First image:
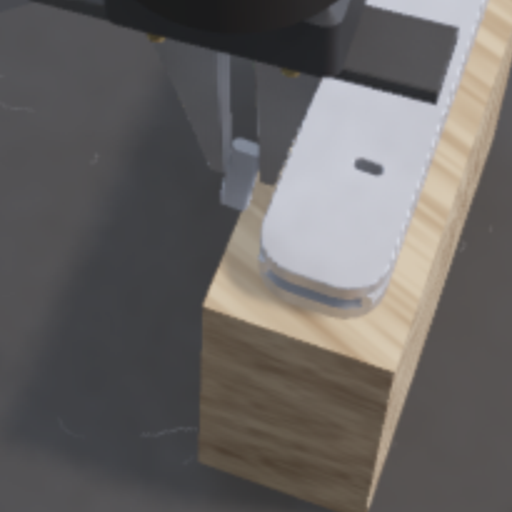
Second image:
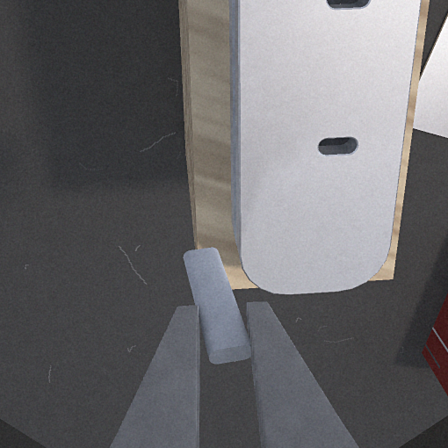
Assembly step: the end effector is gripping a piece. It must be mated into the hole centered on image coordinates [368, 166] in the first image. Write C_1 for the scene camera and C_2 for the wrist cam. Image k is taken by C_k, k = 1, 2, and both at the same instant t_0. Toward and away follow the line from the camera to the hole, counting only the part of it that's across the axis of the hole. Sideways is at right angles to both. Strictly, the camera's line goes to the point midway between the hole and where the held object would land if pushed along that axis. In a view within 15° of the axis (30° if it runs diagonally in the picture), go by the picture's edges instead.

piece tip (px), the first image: (234,201)
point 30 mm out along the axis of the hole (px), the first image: (377,110)
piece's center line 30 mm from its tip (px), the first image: (246,154)
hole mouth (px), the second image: (337,146)
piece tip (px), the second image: (200,255)
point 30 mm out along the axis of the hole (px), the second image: (382,204)
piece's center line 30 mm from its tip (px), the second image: (226,338)
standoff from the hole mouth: 2 mm
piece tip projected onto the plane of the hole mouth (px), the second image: (200,252)
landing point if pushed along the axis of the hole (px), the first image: (233,204)
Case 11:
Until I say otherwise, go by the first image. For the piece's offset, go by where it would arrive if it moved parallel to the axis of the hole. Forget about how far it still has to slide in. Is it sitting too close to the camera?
Yes
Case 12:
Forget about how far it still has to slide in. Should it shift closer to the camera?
No
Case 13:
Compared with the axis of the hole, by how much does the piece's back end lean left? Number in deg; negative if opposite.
-5
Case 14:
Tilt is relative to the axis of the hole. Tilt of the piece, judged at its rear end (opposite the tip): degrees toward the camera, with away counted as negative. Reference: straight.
4°
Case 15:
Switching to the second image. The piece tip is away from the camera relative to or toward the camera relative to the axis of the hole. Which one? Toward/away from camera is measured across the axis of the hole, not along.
away
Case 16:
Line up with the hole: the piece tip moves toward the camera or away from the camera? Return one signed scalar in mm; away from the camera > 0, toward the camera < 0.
-13
